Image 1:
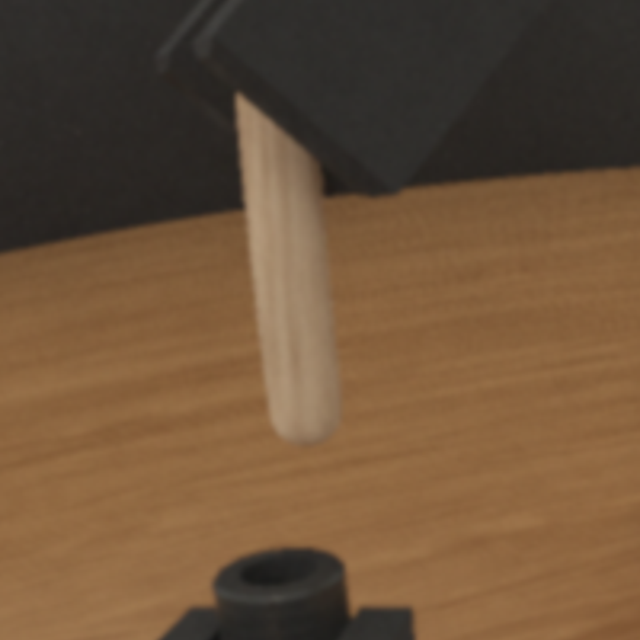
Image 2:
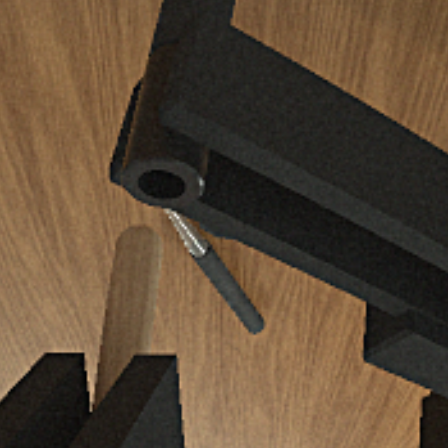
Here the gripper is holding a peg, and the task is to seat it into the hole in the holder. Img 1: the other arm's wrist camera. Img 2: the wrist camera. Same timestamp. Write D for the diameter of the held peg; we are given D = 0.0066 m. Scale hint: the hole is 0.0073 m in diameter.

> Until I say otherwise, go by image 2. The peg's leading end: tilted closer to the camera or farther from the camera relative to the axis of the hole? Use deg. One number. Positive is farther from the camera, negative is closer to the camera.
-2
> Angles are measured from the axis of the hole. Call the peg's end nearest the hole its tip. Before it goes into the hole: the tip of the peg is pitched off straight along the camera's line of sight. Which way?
Toward the lens
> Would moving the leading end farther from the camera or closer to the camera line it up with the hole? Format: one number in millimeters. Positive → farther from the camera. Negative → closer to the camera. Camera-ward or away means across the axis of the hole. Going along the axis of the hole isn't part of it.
4.4
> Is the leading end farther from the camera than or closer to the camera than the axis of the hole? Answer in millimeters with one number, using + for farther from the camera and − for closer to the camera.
-4.4
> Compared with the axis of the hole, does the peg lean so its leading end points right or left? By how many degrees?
1° left
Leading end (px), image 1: [311, 444]
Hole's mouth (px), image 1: [278, 570]
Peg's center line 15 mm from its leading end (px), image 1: [291, 279]
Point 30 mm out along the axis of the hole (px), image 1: [243, 240]
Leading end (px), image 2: [142, 228]
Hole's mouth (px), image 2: [161, 185]
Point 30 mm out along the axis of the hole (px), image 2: [131, 369]
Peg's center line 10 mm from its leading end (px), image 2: [132, 293]
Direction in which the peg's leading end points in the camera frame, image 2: [0.00, -0.92, 0.39]
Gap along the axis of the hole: 11.0 mm
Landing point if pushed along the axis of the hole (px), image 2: [154, 165]
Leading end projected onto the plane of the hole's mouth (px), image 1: [323, 557]
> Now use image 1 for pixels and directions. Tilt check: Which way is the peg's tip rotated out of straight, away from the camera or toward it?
The tip is rotated 2° away from the camera.
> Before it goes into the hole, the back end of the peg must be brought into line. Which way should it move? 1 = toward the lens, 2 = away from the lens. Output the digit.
2
